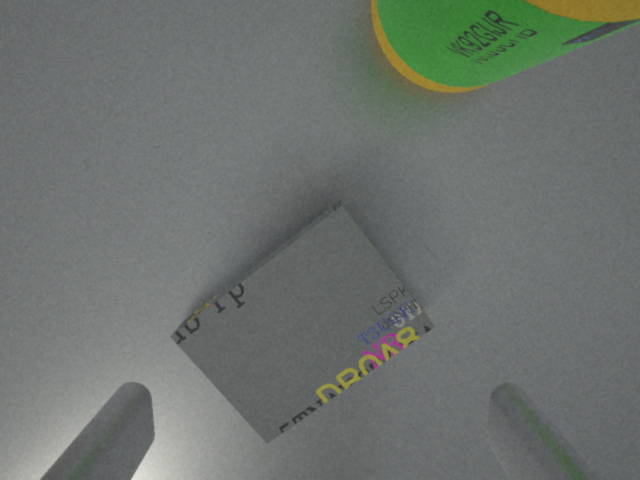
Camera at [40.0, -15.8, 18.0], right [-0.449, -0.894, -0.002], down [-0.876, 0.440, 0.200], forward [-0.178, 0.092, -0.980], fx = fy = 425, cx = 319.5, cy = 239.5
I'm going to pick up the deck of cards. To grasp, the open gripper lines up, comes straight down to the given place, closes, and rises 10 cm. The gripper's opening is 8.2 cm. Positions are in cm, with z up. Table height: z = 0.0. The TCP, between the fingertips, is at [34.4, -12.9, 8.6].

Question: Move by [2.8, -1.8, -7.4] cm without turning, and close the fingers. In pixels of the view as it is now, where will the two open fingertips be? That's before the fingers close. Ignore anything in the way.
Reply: [228, 229] and [432, 229]

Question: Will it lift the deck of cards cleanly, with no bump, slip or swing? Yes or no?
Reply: No
